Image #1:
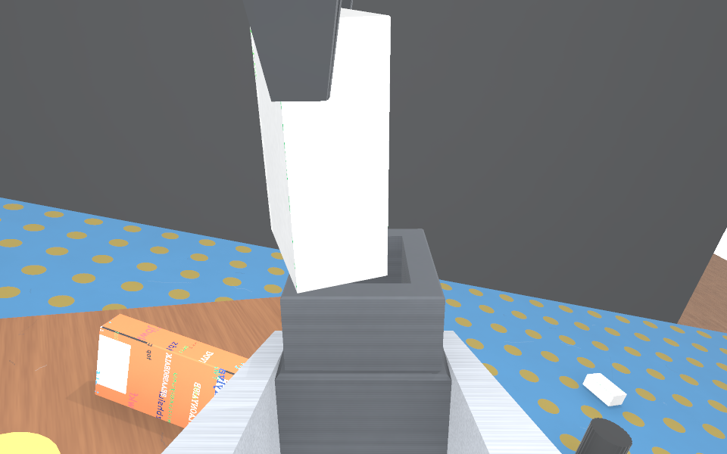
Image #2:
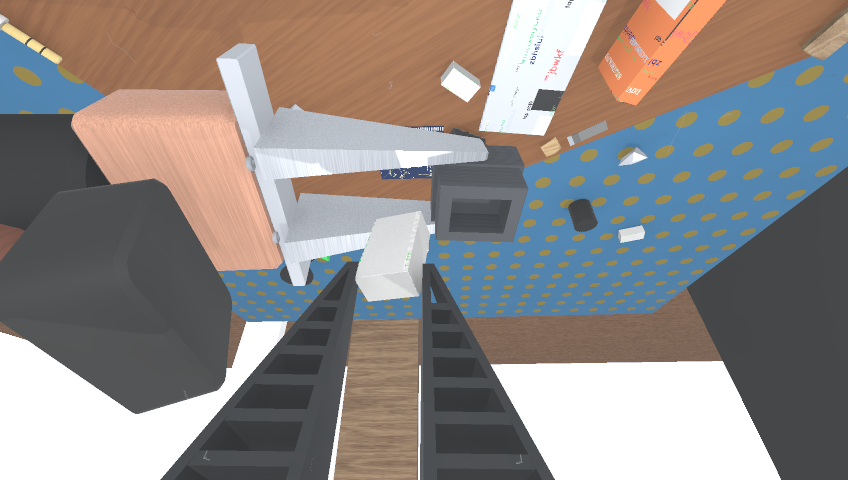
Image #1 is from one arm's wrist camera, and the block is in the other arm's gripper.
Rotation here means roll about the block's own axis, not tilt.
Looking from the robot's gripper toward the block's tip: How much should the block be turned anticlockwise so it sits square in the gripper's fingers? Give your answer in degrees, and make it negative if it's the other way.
-19.7

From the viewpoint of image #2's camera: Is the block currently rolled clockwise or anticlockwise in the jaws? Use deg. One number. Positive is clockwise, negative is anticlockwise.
-19.7
